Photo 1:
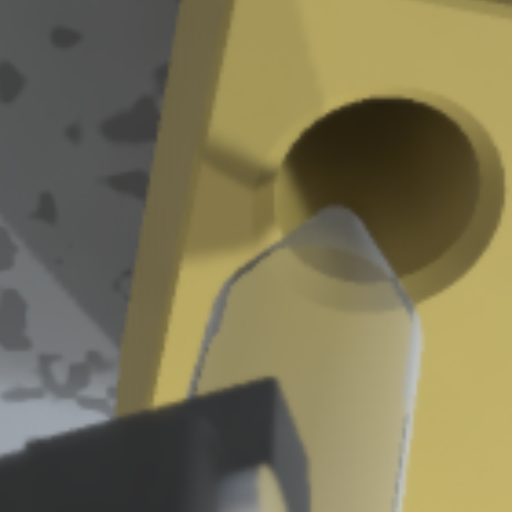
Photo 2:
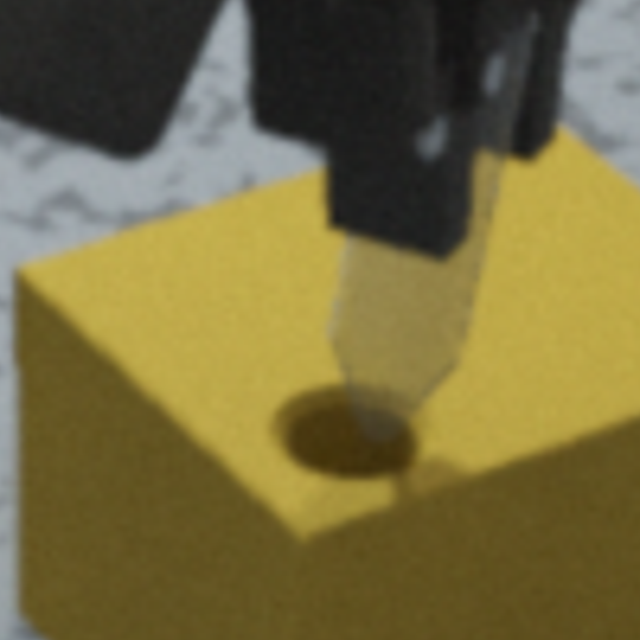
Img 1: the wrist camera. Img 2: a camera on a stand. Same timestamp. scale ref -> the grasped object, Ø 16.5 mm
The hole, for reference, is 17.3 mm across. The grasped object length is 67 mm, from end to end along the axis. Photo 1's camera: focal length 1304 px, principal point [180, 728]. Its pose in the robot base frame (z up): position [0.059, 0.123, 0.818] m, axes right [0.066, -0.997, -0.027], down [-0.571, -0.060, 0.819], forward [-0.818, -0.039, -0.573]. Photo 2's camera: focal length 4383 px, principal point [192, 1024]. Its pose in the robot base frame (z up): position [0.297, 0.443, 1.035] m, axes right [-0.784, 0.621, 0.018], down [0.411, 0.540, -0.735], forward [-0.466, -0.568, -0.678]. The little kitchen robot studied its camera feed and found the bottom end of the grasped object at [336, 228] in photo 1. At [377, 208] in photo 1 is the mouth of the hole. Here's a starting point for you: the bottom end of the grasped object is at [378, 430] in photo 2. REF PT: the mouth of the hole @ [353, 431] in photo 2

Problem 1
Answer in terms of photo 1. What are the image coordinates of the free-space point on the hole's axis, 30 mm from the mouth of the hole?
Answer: [402, 460]

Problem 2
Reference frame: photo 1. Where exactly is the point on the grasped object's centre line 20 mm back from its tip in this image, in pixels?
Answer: [304, 384]

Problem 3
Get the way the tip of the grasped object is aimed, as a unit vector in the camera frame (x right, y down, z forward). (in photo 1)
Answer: [0.19, -0.80, 0.57]

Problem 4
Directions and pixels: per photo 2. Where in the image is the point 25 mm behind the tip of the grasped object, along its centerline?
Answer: [409, 275]

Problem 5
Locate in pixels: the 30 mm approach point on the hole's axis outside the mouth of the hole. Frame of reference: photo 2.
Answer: [364, 224]

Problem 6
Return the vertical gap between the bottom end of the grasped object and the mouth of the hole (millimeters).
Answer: 1.5 mm

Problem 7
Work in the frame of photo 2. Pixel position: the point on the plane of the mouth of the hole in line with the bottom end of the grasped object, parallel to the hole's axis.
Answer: [377, 440]

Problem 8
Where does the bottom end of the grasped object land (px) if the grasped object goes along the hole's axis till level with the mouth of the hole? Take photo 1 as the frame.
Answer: [335, 218]

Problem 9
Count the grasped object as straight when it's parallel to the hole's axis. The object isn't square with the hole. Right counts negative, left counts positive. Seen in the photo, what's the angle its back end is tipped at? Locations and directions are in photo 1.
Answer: 9°

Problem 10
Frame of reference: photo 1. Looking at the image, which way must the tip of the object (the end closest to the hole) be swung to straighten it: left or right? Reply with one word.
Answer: left

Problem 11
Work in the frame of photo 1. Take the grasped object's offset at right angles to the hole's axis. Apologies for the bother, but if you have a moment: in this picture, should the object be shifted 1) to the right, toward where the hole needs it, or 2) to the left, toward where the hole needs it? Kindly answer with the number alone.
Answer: 1

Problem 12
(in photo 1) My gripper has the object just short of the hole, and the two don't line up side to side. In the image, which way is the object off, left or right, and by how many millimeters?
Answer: Left, 3.5 mm

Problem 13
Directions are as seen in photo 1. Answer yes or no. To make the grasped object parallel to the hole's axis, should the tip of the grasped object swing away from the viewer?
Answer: No
